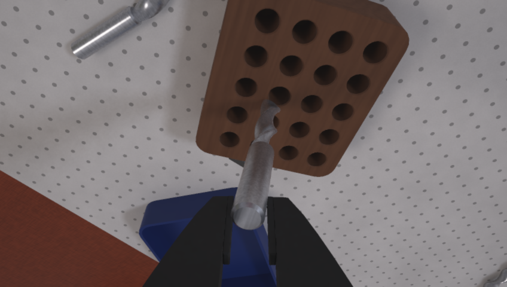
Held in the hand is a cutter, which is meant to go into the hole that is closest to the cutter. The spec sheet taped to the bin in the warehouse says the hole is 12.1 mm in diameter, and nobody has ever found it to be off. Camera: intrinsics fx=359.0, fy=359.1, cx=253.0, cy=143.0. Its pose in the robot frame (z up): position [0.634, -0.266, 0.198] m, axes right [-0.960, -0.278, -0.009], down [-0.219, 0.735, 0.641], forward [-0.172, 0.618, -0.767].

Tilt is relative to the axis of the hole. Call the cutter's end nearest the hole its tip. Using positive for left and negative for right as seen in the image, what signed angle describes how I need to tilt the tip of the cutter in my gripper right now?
5°
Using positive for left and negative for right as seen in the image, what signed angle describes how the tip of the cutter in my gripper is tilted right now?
-5°
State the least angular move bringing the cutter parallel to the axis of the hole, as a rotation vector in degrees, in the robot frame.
[-11, -10, 0]
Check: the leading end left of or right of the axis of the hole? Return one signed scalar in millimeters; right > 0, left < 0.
-4.8
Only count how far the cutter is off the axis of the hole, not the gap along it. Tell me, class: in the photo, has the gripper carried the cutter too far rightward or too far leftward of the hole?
It has carried it too far leftward.
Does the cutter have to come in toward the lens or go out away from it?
in
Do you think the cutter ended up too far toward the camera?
No
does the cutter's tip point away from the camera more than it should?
yes
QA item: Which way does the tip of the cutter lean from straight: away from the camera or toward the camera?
The tip leans 14° away from the camera.
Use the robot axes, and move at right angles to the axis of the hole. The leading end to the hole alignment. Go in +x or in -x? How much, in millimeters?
-x, 2.9 mm
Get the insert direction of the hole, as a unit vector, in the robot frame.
[0.00, 0.00, -1.00]
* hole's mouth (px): (279, 96)
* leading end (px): (271, 105)
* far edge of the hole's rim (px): (279, 105)
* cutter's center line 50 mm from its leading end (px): (262, 147)
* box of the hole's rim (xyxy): [268, 87, 290, 105]
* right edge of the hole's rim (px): (290, 95)
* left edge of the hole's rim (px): (268, 97)
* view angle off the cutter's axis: 21°
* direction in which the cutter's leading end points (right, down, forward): [0.12, -0.45, 0.89]
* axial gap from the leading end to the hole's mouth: 2.3 mm
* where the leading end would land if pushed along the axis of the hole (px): (271, 103)
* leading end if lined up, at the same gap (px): (279, 98)
